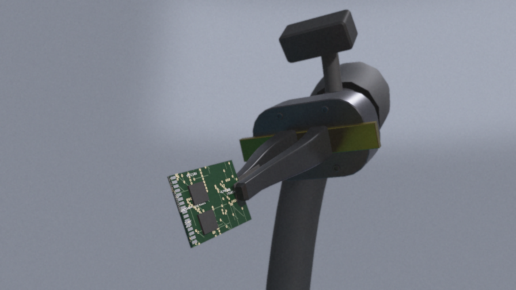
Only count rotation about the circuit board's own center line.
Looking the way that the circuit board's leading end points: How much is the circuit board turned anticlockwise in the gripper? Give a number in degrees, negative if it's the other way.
-12
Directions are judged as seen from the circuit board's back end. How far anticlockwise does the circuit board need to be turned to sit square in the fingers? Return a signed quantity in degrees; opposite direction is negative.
+12
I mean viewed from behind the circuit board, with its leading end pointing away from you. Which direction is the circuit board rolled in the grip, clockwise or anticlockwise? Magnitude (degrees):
12 degrees clockwise
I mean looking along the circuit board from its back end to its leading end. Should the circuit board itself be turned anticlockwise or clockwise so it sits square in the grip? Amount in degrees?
12 degrees anticlockwise
